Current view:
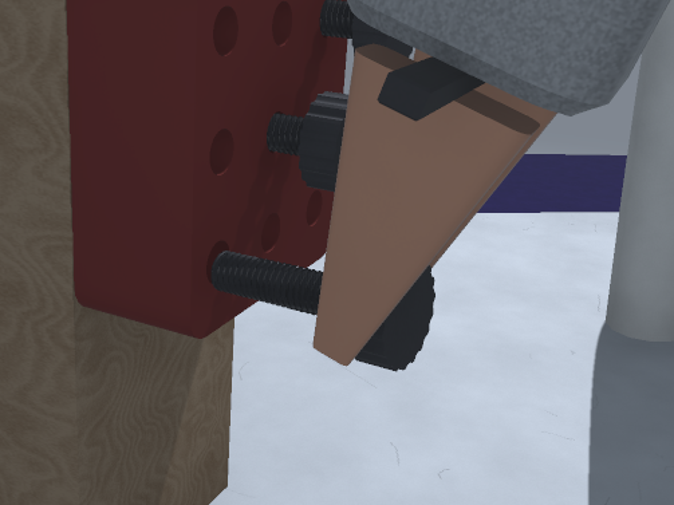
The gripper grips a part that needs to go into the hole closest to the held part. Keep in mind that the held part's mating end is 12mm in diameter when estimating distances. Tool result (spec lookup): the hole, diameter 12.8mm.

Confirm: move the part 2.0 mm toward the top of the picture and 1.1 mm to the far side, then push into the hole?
Not yet. Swing the part's rear end 9° to the far side, pivoting on its tip. Then make that move, and guide it straight in.
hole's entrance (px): [218, 262]
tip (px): [222, 270]
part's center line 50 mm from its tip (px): [377, 307]
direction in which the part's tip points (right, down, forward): [-0.84, -0.18, 0.51]
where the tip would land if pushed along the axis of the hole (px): [214, 268]
